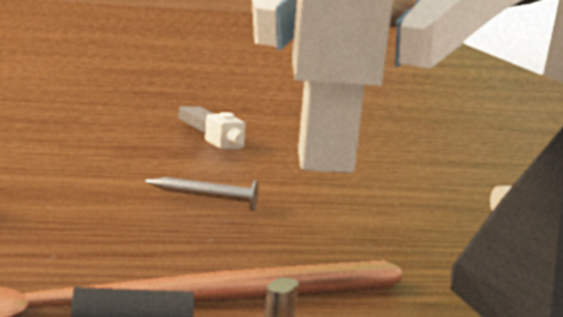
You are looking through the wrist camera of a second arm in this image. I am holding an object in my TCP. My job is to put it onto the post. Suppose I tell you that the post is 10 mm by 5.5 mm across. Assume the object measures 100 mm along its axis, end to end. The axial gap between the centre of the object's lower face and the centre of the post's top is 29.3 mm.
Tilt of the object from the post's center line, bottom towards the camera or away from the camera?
away
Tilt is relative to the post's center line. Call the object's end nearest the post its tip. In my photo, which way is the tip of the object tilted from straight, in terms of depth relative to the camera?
Away from the camera
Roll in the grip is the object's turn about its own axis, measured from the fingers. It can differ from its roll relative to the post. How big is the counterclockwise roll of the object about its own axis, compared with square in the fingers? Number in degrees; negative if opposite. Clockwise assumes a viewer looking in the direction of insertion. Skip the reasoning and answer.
26.6
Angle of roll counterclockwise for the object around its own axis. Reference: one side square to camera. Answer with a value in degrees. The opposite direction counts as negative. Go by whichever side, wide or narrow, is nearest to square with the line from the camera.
5.0
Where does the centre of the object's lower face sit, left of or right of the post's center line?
right
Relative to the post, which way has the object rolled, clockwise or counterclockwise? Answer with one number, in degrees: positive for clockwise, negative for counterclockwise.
-22.9
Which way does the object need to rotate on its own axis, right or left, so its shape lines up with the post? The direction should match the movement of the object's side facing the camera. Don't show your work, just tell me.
left
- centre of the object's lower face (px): (325, 161)
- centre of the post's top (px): (282, 284)
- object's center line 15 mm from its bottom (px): (332, 91)
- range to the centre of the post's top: 22.2 cm
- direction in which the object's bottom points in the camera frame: [-0.06, 0.87, 0.49]
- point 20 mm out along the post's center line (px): (291, 200)
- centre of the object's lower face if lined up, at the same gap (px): (295, 158)
